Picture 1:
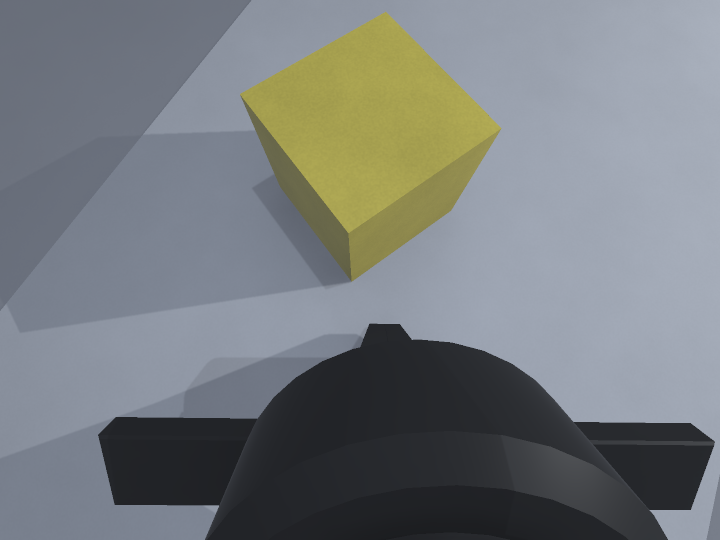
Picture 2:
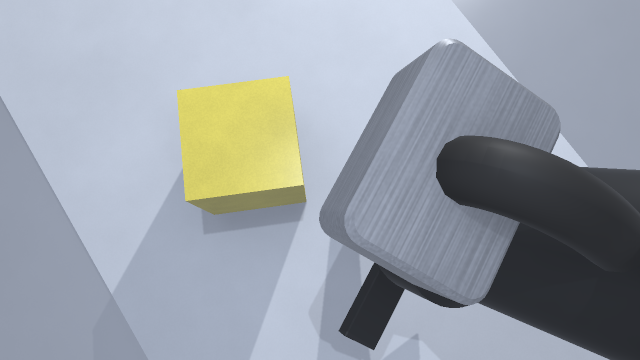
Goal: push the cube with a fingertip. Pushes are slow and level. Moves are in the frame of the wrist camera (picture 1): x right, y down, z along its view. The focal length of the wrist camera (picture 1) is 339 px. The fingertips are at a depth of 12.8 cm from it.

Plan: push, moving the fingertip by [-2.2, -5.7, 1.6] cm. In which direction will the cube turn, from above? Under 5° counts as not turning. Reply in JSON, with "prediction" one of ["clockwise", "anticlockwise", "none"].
{"prediction": "clockwise"}
